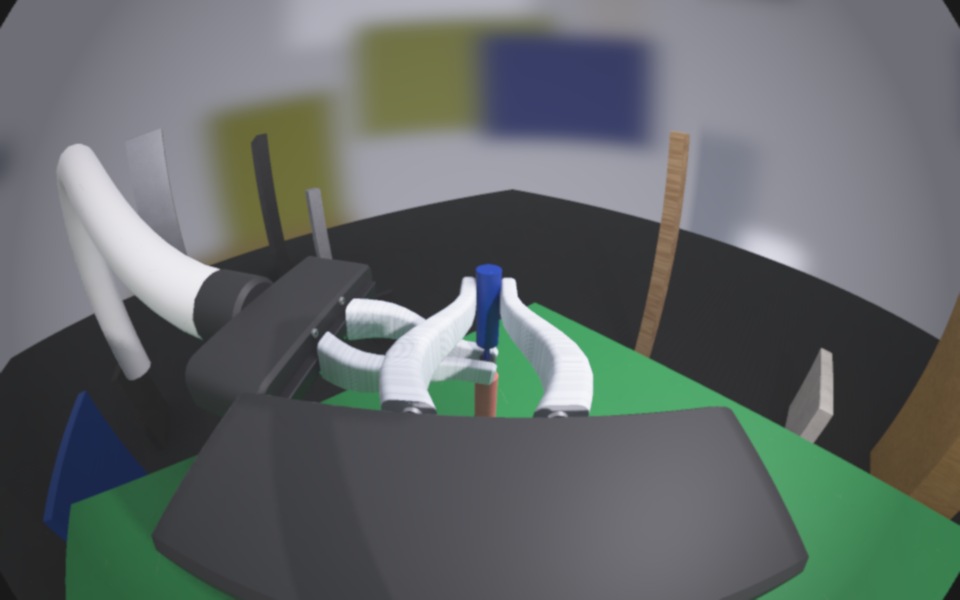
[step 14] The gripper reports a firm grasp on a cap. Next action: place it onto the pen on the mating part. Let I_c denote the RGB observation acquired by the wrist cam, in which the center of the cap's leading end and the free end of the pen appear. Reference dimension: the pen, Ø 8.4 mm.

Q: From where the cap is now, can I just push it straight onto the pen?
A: Yes. It's lined up and straight, so guide it straight on.

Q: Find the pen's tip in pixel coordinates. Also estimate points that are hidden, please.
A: (486,345)

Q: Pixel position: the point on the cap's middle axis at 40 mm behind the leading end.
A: (489,269)

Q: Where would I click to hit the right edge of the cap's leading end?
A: (498,343)

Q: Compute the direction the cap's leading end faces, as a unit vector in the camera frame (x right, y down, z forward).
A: [-0.01, 0.88, 0.48]

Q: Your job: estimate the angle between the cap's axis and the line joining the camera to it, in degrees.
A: 54°

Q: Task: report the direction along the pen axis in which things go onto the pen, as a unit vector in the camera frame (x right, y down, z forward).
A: [-0.01, 0.88, 0.48]

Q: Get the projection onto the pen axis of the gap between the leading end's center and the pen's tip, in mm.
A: 2 mm

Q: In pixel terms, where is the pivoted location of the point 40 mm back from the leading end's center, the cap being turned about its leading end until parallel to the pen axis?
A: (489,269)

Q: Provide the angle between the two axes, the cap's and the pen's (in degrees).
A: 0°
